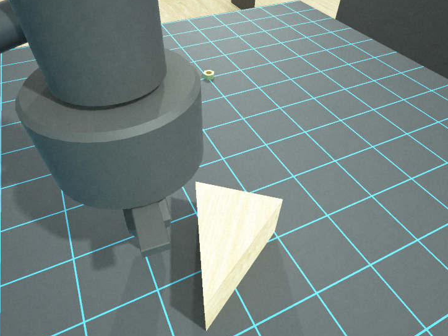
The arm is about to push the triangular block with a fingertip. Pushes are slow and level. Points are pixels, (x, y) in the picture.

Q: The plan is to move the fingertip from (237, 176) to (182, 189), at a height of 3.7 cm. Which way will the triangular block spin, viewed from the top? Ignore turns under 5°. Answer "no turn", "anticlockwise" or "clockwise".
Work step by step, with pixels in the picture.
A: In the picture, it goes mostly left.
The center of mass is at (228, 238). Projected to the push's height, it's at (228, 225).
The push's line passes above the center of mass.
Pushing left, above the center of mass, turns it counterclockwise.
Answer: anticlockwise
